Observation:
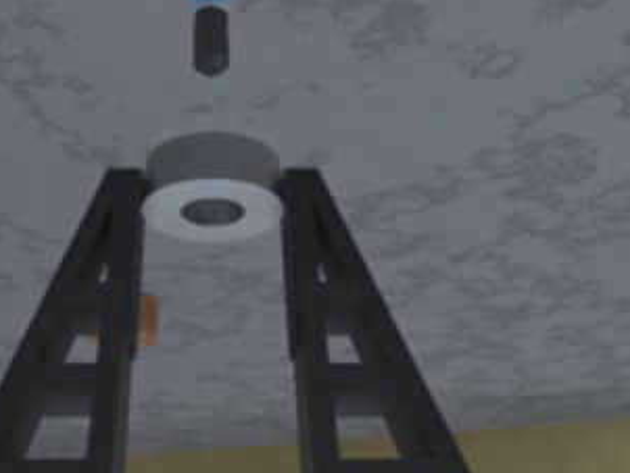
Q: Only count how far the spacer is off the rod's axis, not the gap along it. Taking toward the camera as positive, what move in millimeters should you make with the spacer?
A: 6.8 mm

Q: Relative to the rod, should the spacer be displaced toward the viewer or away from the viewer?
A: Toward the viewer

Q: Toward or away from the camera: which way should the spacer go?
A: Toward the camera
